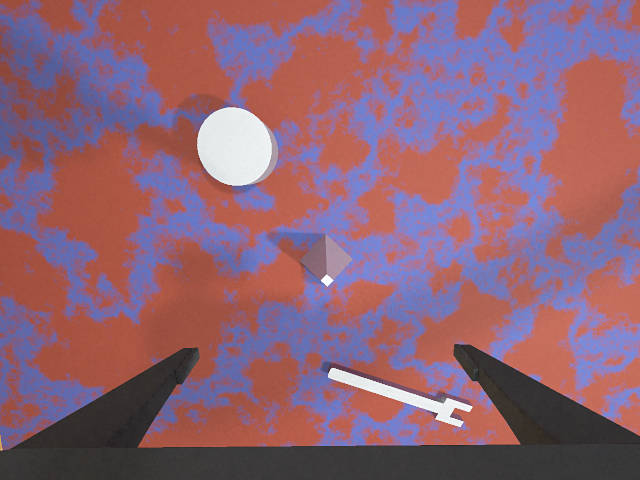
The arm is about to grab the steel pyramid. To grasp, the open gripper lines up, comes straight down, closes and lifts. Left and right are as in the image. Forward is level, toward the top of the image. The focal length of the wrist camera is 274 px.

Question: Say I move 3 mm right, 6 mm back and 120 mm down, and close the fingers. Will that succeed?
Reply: No.

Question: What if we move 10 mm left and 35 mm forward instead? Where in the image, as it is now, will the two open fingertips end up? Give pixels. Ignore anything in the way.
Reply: [164, 270] and [437, 265]

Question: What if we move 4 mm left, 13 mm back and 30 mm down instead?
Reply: [219, 337] and [415, 335]

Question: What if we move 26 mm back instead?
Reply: [205, 405] and [446, 403]
